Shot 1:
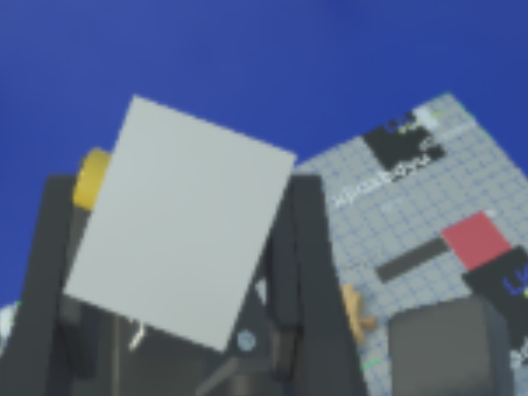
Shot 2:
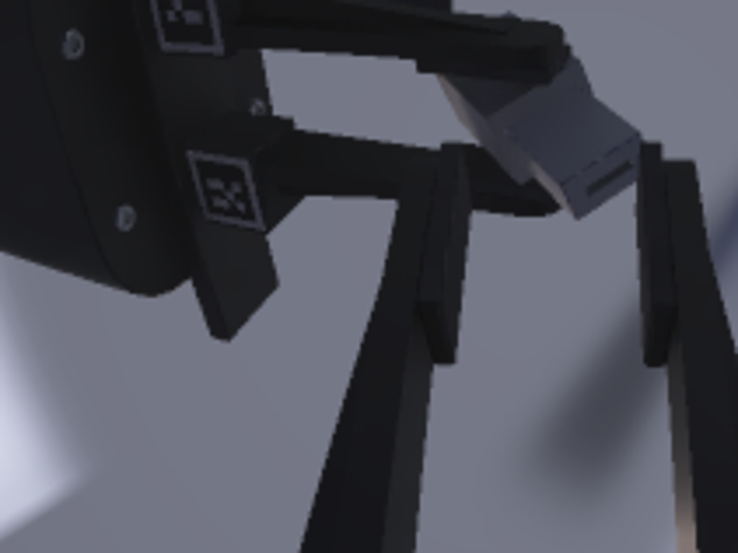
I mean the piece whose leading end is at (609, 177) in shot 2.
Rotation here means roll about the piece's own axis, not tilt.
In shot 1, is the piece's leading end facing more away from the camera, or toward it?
Away
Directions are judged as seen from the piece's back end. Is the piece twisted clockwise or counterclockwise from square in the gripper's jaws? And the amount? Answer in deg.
Clockwise, 20 degrees
